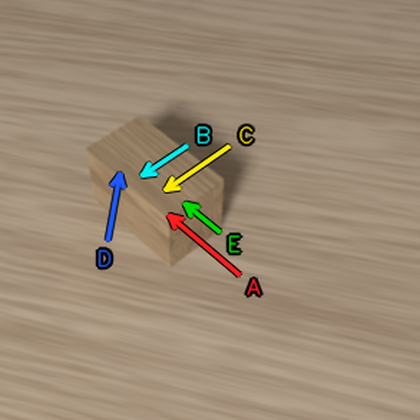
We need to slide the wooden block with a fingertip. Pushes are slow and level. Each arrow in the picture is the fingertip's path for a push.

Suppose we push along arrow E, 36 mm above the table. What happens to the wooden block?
It slides along with almost no turn.

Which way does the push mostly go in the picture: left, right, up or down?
left

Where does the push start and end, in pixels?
From (219, 231) to (185, 204)
